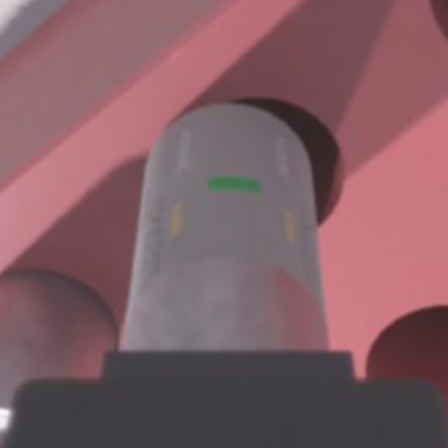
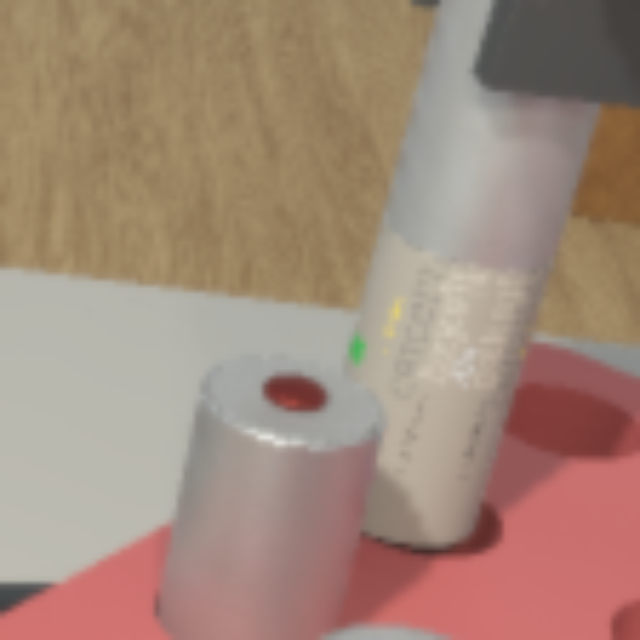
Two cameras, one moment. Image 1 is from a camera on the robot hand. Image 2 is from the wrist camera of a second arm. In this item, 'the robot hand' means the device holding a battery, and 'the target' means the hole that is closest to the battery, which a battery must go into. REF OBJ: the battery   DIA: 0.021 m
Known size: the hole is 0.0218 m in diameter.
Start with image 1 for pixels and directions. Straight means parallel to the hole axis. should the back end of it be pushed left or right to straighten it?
left
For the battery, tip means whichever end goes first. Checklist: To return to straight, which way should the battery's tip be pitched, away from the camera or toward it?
The tip should be pitched 3° toward the camera.
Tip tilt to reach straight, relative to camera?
3° toward the camera.
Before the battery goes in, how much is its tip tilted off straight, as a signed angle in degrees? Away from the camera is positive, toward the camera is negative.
+3°
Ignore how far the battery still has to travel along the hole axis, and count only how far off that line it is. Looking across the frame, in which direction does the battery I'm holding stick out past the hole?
To the left.
